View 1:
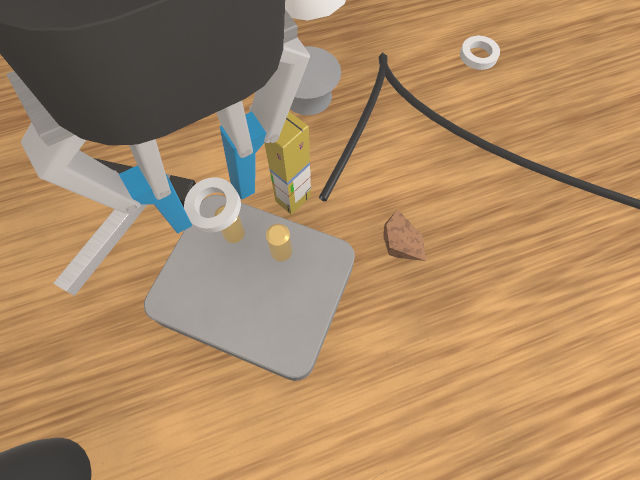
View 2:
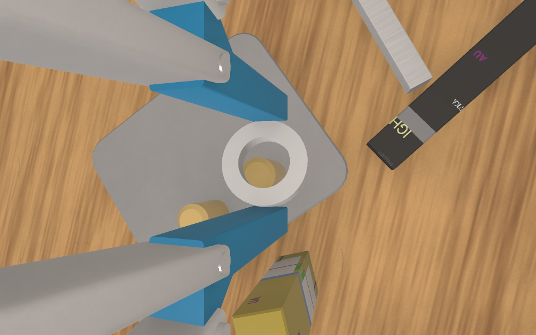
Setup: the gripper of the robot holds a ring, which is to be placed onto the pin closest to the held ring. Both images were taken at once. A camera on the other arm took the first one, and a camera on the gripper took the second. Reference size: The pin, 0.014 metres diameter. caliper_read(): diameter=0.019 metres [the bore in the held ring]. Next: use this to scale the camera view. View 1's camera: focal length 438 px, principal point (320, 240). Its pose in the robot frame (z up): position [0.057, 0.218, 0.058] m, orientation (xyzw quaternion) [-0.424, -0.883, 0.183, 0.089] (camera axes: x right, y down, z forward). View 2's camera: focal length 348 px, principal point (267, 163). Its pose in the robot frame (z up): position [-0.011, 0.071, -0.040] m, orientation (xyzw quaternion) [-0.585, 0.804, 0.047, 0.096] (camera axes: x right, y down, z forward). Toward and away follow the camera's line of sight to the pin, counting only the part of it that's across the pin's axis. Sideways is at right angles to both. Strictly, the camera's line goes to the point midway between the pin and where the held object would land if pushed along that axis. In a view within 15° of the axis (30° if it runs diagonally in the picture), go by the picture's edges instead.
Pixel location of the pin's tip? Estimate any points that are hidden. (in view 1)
(225, 213)
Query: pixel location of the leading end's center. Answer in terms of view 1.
(214, 207)
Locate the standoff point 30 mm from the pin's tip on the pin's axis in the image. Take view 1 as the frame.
(214, 187)
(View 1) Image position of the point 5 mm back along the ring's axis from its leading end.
(211, 203)
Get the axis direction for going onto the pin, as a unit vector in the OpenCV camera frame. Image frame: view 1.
[0.00, 0.40, 0.92]
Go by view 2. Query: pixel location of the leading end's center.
(267, 165)
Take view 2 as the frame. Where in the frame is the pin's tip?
(257, 174)
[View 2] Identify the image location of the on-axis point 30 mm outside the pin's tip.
(233, 174)
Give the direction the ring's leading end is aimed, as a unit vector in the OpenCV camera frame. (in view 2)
[0.19, 0.20, 0.96]
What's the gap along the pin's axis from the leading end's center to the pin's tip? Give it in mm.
3.9 mm
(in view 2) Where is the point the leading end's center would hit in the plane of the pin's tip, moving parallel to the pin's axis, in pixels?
(269, 165)
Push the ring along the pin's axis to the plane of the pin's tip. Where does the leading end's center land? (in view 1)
(216, 210)
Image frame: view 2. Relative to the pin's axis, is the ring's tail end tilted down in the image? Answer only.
No
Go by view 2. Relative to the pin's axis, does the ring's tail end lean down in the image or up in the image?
Up
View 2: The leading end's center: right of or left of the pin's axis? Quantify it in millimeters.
5.0 mm right
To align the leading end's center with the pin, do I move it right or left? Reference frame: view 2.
Left
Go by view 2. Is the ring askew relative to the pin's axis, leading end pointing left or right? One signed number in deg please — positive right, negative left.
-1
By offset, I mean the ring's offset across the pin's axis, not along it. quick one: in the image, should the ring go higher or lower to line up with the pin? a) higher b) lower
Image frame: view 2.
b
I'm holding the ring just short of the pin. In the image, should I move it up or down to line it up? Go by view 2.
down
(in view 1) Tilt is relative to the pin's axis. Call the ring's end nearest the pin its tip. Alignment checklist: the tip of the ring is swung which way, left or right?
right
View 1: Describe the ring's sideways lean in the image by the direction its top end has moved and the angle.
Left, 10°
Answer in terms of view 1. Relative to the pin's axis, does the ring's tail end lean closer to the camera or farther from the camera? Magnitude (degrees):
1° closer
